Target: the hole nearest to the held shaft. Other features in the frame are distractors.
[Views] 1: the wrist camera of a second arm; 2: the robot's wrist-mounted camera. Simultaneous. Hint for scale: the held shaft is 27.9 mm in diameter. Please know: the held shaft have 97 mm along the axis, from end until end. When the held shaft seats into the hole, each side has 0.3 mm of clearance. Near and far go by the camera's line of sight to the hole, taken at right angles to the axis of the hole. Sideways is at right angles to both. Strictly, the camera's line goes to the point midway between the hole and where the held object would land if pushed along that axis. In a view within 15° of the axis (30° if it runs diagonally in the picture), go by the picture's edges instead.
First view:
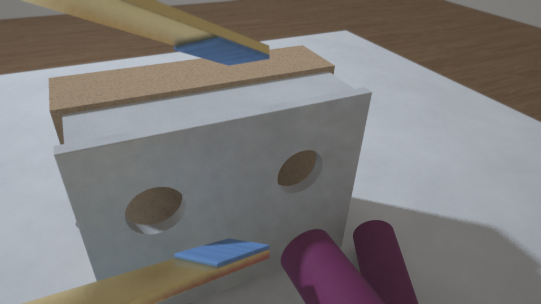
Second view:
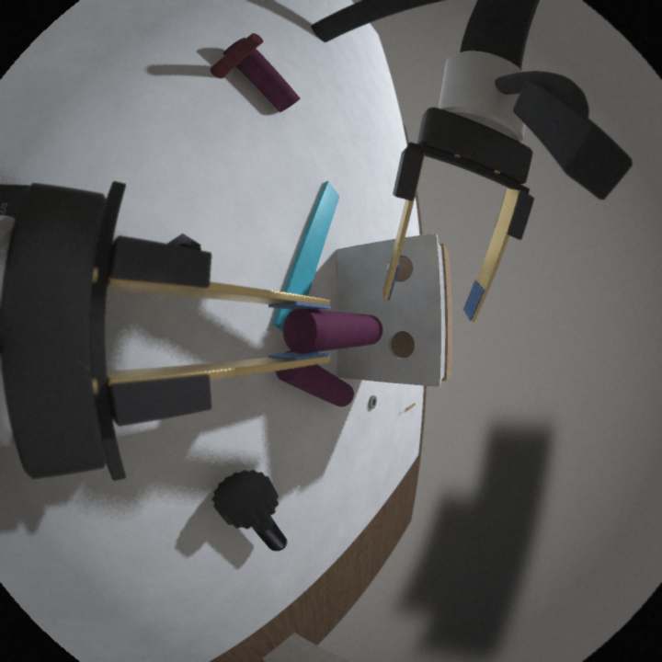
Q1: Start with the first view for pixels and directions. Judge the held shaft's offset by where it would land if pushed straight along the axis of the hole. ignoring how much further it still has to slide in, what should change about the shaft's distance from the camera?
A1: make it closer

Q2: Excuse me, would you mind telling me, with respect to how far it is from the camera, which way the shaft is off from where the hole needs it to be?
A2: Too far from the camera

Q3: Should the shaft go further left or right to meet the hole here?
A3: right
